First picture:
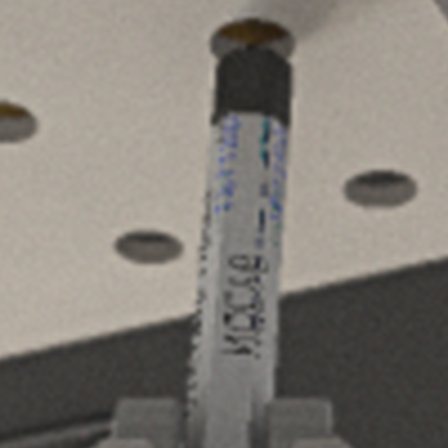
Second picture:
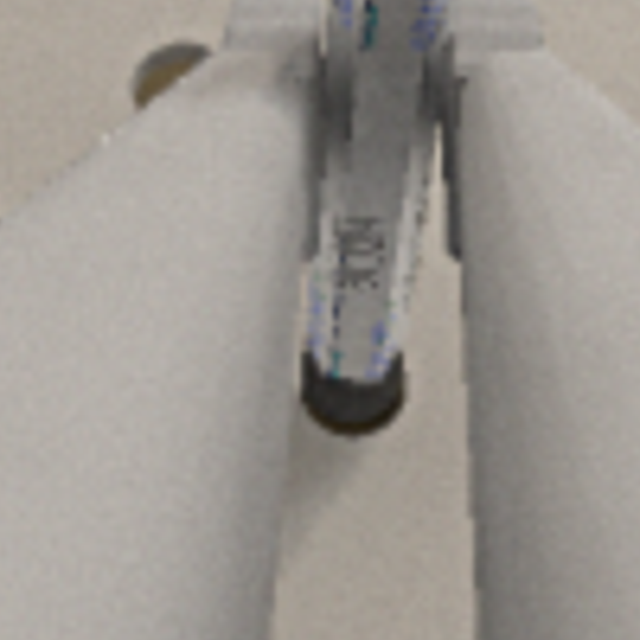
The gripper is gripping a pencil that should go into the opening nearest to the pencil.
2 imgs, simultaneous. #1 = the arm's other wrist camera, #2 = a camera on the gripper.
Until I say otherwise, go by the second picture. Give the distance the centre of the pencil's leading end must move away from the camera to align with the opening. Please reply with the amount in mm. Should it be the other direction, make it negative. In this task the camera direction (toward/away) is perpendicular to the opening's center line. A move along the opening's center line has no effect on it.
0.8
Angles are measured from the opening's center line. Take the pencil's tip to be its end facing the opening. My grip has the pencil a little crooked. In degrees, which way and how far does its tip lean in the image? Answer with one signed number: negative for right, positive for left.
3°
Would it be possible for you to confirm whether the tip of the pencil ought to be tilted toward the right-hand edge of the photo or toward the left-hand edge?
It ought to be tilted toward the right-hand edge.
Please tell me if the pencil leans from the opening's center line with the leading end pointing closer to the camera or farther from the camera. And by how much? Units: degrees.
closer, 2°
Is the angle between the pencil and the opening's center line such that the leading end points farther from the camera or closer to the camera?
closer
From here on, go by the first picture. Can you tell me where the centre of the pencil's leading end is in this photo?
(255,62)
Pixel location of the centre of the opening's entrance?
(252,45)
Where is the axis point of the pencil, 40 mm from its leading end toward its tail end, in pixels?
(229,404)
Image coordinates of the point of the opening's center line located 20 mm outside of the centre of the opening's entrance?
(248,204)
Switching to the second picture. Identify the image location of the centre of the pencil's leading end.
(349,382)
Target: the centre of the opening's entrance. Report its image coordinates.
(353,386)
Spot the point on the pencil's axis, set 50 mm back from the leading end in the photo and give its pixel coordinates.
(385,76)
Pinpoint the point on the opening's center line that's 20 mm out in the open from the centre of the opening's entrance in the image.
(355,290)
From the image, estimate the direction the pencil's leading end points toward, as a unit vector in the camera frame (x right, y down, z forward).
[-0.07, 0.52, 0.85]
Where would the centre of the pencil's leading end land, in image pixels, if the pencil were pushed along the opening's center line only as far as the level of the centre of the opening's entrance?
(349,395)
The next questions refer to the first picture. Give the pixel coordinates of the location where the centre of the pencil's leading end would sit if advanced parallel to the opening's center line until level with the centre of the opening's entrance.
(255,40)
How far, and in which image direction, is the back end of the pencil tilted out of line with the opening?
3° to the left
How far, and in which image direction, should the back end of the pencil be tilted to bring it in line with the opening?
3° to the right
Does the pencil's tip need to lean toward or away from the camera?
It needs to lean away from the camera.
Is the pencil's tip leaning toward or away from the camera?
It's leaning toward the camera.
